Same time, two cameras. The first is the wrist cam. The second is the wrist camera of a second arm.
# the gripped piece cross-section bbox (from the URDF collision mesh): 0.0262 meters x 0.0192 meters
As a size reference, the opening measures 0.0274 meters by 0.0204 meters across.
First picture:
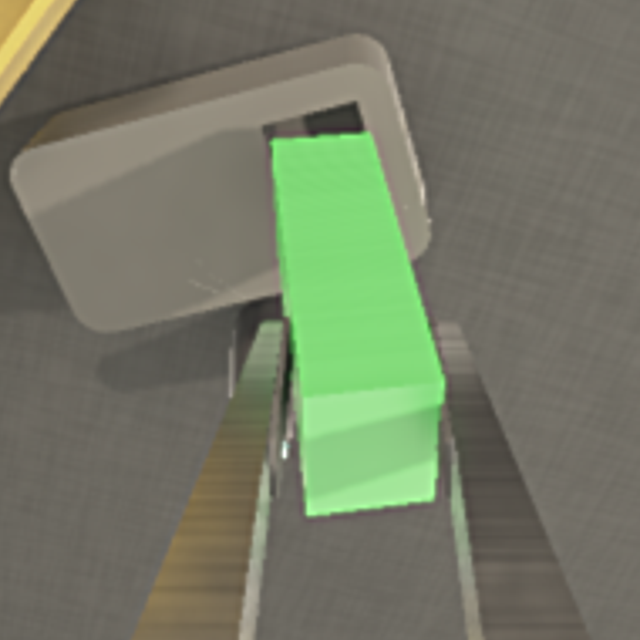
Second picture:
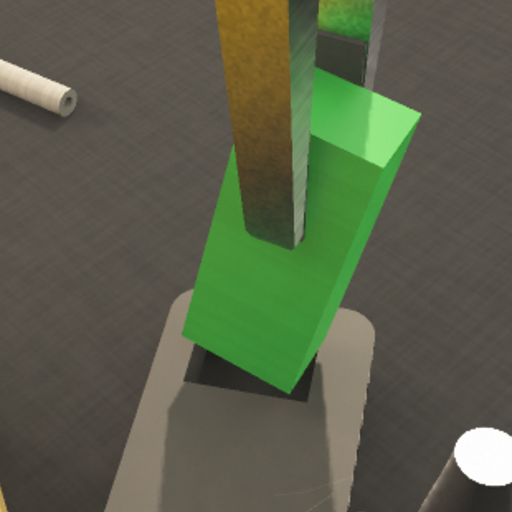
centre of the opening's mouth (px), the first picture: (327, 172)
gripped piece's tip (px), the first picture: (322, 191)
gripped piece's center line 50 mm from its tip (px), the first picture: (359, 386)
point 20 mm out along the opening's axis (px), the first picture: (324, 218)
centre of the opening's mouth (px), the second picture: (253, 355)
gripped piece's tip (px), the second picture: (254, 337)
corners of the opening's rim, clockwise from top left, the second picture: (204, 311), (322, 329), (307, 402), (183, 381)
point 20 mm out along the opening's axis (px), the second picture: (253, 297)
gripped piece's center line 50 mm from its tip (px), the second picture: (316, 160)
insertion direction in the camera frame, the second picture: [0.08, 0.65, 0.76]
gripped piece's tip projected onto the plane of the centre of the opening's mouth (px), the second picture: (254, 358)
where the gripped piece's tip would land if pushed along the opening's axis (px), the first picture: (323, 174)
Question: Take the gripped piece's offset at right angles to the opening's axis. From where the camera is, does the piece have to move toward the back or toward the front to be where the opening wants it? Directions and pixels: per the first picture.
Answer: front
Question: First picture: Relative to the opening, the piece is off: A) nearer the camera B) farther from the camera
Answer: B
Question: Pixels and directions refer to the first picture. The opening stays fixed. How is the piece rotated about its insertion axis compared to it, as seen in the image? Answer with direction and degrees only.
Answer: clockwise 15 degrees
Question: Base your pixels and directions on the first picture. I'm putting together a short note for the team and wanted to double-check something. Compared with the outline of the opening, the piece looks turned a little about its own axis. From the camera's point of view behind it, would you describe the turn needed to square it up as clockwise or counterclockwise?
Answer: Counterclockwise
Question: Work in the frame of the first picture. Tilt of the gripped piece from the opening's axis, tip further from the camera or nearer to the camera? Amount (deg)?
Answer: nearer, 10°
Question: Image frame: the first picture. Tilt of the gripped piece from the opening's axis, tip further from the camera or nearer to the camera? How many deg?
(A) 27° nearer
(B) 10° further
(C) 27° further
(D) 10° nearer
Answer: D
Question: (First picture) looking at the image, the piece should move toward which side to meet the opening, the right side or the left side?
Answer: the right side
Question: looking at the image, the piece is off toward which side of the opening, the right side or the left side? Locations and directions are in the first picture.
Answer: the left side
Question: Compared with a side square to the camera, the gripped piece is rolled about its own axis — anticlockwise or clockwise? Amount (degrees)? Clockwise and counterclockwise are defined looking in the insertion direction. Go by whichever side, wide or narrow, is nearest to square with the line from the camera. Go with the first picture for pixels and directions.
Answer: clockwise, 8°
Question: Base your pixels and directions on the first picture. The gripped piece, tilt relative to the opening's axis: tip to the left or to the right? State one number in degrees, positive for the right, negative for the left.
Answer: -9
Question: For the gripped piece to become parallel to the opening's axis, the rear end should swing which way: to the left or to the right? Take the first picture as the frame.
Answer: left
